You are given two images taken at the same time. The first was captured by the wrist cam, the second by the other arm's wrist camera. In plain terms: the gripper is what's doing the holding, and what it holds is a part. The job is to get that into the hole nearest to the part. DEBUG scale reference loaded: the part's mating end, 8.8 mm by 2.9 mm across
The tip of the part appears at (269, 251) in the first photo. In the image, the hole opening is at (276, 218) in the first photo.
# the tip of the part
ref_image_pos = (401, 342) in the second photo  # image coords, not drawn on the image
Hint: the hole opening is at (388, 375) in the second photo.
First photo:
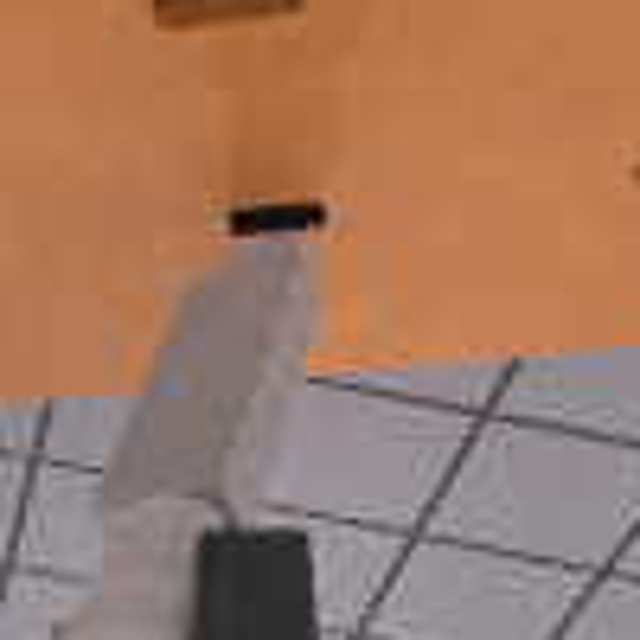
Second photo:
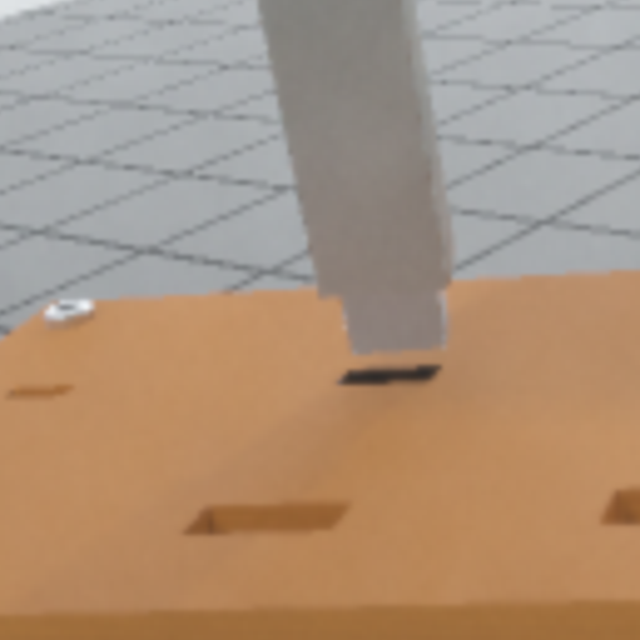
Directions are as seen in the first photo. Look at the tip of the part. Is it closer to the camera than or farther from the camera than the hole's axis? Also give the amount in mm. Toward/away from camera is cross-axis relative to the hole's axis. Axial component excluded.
2.0 mm farther
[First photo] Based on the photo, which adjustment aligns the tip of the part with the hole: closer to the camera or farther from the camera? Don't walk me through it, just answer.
closer
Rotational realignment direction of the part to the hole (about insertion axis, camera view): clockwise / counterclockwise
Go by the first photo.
clockwise
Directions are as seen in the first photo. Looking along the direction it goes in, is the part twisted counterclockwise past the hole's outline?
Yes.
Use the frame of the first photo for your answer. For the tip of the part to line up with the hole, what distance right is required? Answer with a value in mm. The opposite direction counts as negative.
0.5
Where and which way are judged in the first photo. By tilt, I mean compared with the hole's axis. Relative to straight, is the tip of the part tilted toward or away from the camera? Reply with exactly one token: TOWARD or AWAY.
AWAY
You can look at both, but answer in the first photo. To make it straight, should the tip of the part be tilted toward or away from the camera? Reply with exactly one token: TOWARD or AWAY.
TOWARD
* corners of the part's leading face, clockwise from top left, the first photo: (224, 249), (305, 229), (315, 253), (234, 272)
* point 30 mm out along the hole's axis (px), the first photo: (262, 460)
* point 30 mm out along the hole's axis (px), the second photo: (328, 59)
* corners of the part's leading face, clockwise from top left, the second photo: (357, 336), (448, 329), (445, 347), (353, 355)
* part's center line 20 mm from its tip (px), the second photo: (366, 157)
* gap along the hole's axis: 2.4 mm
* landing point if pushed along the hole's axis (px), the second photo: (405, 366)
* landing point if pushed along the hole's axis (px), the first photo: (270, 234)
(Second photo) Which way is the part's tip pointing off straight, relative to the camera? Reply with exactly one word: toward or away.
away
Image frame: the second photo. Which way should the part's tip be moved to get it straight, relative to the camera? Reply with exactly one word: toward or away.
toward
